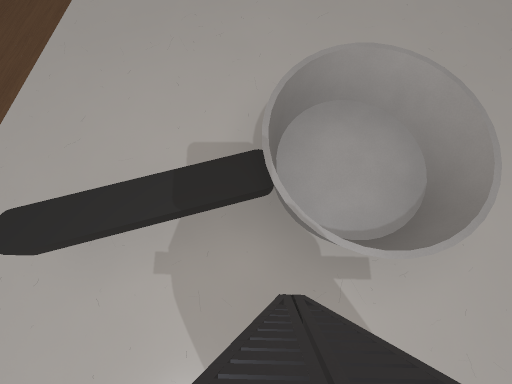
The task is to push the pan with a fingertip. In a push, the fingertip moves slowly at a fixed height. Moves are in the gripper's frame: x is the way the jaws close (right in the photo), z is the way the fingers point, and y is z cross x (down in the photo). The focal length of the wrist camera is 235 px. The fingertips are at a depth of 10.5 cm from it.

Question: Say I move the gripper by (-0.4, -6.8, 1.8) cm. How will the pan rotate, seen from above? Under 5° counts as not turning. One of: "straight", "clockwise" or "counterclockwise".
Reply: clockwise
